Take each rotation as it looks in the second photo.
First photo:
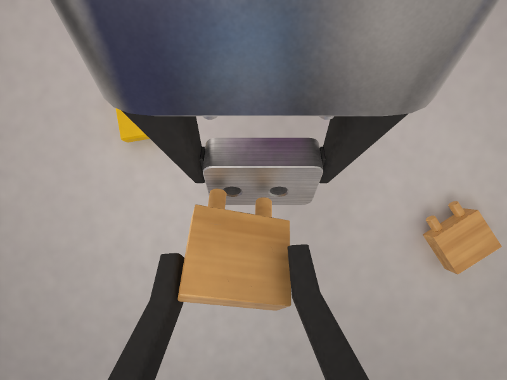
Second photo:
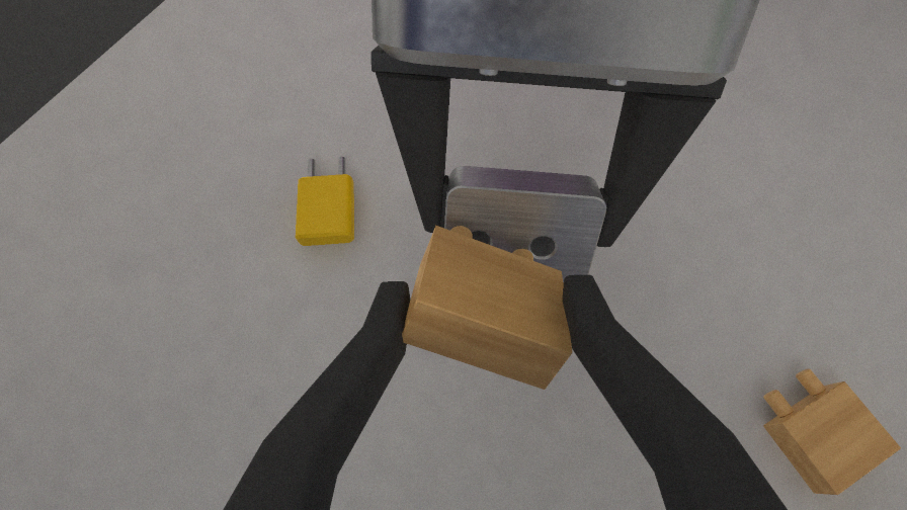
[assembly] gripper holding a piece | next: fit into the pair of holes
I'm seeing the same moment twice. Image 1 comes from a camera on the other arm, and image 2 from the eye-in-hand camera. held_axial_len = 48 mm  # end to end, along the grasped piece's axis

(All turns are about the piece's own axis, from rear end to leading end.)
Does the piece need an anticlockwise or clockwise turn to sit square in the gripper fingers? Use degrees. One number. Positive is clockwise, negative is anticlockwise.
-24
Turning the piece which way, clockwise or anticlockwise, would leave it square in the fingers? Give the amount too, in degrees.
24 degrees anticlockwise
